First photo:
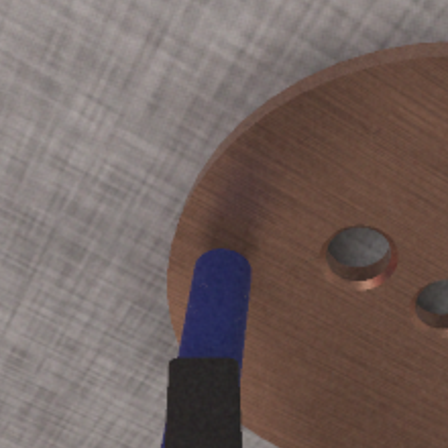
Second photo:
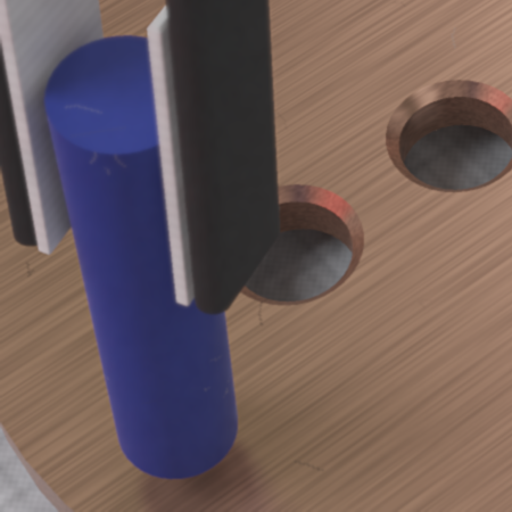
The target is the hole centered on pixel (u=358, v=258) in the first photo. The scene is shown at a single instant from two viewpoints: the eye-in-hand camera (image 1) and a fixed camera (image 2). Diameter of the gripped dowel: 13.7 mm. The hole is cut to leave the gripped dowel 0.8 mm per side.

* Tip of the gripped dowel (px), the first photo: (223, 271)
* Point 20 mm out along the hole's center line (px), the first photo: (358, 310)
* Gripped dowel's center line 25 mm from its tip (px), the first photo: (212, 346)
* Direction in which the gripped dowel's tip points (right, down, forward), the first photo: [0.11, -0.73, 0.68]
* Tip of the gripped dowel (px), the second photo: (177, 425)
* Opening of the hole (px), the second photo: (290, 243)
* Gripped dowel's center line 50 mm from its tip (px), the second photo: (133, 167)
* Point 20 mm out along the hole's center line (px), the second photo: (269, 147)
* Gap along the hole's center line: 7 mm
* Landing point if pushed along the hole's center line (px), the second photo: (187, 454)
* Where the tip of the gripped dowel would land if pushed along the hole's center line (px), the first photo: (226, 255)

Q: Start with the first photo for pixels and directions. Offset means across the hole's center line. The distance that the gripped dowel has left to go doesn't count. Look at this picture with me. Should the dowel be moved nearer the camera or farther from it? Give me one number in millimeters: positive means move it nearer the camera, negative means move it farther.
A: +2 mm

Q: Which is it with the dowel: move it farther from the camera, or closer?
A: Move it closer to the camera, 2 mm.

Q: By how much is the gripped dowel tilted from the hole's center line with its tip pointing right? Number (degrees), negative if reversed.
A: -2

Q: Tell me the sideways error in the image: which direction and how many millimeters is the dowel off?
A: Left, 31 mm

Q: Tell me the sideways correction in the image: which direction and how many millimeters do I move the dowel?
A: Right, 31 mm

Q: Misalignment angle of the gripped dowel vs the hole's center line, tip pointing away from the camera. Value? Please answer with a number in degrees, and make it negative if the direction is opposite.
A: -5

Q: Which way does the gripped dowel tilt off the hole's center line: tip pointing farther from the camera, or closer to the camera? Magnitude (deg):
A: Closer, 5°

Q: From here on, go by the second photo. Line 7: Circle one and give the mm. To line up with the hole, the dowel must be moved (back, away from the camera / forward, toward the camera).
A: Back, away from the camera, 25 mm

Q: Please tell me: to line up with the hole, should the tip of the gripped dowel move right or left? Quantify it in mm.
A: Right, 19 mm
